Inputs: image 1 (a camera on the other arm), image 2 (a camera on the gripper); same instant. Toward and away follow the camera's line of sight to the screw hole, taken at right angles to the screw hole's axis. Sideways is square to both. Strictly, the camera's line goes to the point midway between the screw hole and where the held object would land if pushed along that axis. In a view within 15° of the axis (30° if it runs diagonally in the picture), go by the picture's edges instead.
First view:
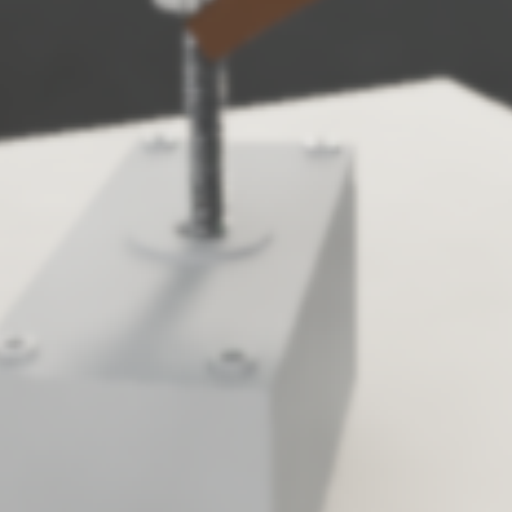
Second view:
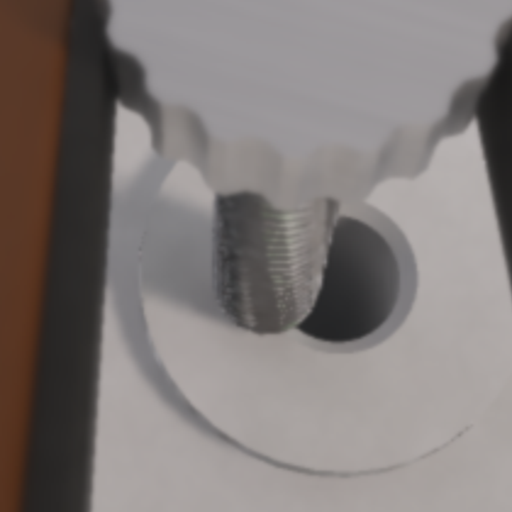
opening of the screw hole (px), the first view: [201, 228]
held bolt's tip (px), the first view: [209, 234]
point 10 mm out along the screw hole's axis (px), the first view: [198, 166]
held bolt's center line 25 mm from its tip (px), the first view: [205, 78]
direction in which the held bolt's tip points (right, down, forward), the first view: [0.02, 0.97, 0.26]
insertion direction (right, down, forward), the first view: [0.03, 0.98, 0.19]
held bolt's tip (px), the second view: [265, 284]
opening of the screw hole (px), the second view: [337, 273]
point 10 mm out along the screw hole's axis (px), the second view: [364, 222]
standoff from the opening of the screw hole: 0.3 mm
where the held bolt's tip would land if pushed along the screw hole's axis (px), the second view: [265, 285]
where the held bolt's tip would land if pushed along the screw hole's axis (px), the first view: [209, 236]
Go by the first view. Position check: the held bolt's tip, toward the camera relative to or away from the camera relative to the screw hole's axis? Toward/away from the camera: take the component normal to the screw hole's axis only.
toward
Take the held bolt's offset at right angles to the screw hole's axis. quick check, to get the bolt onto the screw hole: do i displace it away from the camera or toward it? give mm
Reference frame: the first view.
away from the camera, 3.9 mm
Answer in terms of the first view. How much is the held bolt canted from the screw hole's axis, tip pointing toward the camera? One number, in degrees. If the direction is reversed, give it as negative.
-4.1
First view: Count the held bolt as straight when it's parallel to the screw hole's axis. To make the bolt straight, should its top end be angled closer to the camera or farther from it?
It should be angled farther from the camera.
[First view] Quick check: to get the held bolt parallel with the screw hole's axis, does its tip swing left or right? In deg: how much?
right, 0.5°
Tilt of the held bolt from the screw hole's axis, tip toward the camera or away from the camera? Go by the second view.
away
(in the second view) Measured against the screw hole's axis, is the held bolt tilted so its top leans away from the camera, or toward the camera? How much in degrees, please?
toward, 1.8°
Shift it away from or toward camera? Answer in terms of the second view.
Away
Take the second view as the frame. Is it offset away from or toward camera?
Toward
